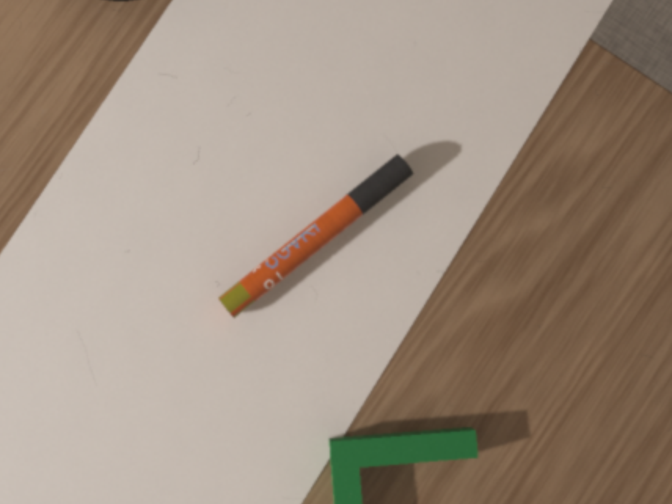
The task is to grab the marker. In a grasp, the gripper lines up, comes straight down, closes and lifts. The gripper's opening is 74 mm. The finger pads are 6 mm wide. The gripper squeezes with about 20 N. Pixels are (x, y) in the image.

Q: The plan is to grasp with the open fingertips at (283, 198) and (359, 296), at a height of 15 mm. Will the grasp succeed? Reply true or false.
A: false
